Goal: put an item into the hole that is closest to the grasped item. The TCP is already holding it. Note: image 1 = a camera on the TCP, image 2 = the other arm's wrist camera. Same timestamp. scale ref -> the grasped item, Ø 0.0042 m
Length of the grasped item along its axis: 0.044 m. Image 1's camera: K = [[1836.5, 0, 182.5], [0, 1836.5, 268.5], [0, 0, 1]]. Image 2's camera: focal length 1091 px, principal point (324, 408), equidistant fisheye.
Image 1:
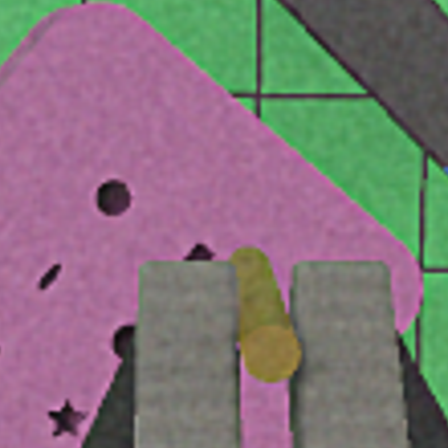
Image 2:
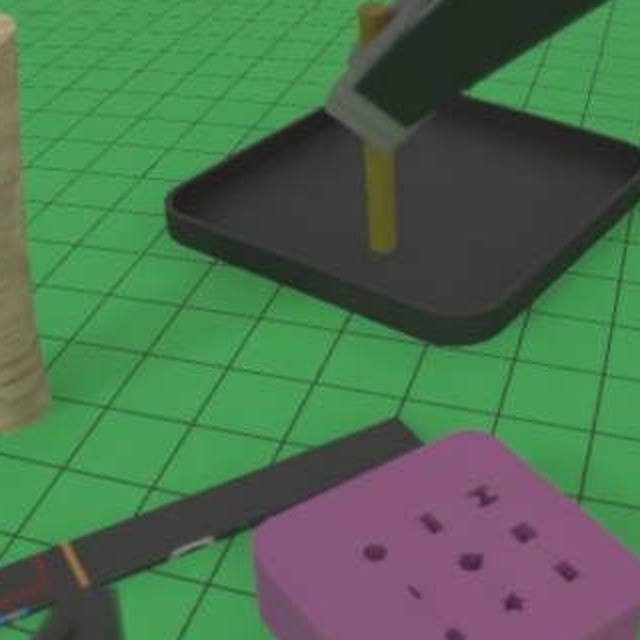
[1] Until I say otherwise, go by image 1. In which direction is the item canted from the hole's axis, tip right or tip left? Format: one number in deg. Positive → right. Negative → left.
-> 11.3
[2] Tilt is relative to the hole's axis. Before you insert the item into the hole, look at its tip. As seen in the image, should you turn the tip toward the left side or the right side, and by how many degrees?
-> The left side, 11.3 degrees
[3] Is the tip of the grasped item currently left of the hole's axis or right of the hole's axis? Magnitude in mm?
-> Right, 1.6 mm
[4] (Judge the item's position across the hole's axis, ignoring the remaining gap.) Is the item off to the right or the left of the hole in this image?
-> The right
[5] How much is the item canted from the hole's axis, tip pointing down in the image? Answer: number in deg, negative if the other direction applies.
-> -1.1
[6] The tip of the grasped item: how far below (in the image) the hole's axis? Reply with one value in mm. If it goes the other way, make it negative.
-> 0.9
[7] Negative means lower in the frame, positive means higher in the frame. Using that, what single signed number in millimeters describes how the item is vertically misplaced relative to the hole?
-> -0.9 mm
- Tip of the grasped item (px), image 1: (248, 267)
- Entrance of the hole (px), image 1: (113, 198)
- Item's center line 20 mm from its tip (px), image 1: (257, 300)
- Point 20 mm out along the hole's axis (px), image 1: (139, 211)
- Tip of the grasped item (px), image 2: (383, 244)
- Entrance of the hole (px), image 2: (375, 551)
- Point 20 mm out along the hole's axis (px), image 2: (375, 480)
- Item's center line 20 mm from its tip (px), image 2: (378, 146)
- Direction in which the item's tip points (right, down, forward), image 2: [0.07, 0.64, 0.77]
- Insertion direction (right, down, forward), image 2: [0.03, 0.77, 0.63]
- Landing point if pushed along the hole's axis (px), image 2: (381, 547)
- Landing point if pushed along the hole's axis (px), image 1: (125, 205)
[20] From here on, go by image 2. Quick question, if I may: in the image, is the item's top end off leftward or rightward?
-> It is off 1.7° leftward.
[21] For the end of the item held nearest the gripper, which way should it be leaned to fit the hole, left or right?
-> right
